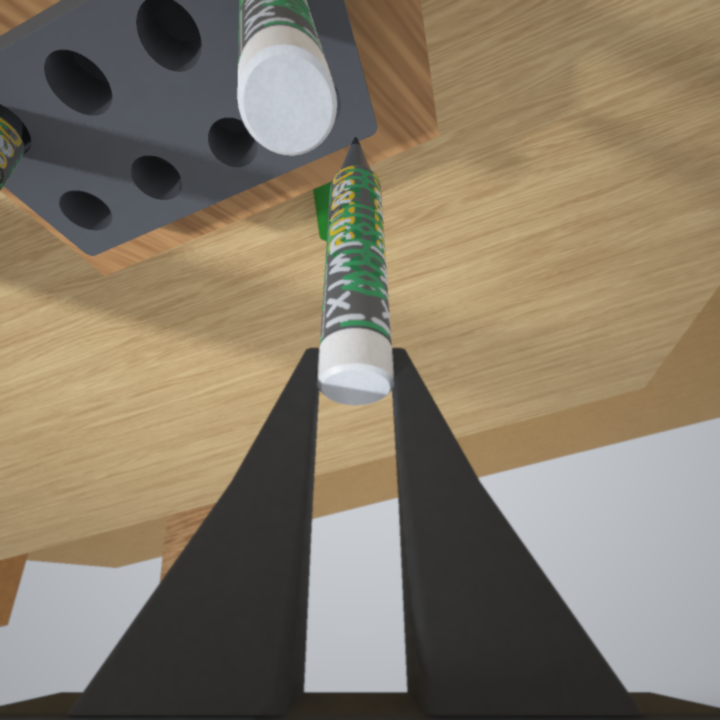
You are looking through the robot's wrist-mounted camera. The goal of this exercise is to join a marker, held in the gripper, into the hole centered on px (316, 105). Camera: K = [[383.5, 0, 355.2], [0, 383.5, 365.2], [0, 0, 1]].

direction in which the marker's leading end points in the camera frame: [0.00, -0.83, 0.56]
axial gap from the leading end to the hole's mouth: 5.3 mm
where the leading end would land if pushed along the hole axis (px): [353, 133]
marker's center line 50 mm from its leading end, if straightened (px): [379, 211]
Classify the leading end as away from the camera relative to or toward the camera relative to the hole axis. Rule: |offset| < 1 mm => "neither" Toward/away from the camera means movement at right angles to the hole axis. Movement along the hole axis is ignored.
away
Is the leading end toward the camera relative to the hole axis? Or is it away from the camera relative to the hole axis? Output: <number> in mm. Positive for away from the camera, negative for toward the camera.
14.8
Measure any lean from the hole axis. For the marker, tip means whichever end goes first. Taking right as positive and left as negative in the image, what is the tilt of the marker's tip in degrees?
9°
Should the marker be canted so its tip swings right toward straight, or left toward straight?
Left
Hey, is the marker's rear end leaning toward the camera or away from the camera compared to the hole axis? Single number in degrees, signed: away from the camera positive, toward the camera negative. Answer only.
-3
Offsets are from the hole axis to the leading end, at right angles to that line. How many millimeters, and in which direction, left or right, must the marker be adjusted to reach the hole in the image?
11.3 mm, left
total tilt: 9°
